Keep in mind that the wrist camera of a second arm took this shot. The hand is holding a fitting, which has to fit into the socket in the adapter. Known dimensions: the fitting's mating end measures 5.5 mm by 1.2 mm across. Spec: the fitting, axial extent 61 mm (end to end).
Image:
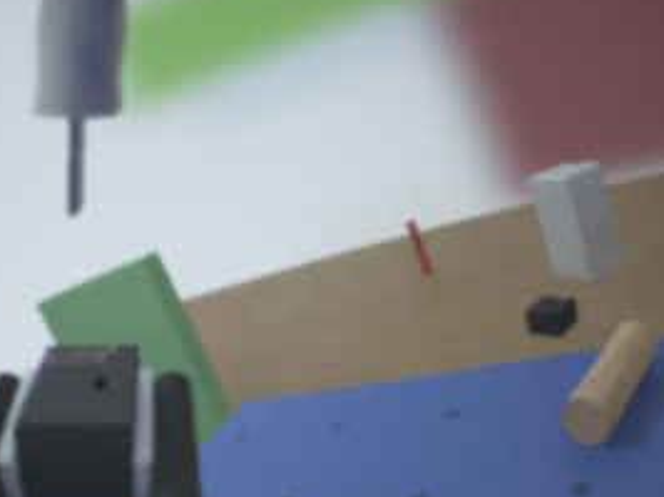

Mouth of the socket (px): (101, 382)
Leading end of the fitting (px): (76, 212)
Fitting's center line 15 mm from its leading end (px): (78, 97)
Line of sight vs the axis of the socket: 65 degrees
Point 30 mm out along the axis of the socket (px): (94, 195)
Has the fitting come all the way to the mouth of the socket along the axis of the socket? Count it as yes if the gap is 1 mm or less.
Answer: No
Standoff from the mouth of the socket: 29 mm
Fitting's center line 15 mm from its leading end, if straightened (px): (73, 96)
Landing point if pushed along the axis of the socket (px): (86, 413)
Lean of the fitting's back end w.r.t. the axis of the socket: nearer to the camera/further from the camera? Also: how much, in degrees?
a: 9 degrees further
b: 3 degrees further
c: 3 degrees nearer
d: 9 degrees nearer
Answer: d
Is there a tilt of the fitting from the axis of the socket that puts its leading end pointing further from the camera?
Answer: Yes
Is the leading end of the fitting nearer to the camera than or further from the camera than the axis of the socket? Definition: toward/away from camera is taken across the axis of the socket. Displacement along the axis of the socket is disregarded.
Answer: Nearer
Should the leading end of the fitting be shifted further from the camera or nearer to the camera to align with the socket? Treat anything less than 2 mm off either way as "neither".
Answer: Further
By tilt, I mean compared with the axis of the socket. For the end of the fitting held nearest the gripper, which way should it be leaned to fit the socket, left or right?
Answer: left
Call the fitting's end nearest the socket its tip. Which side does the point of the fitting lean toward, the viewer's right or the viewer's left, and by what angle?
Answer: The viewer's left, 3°
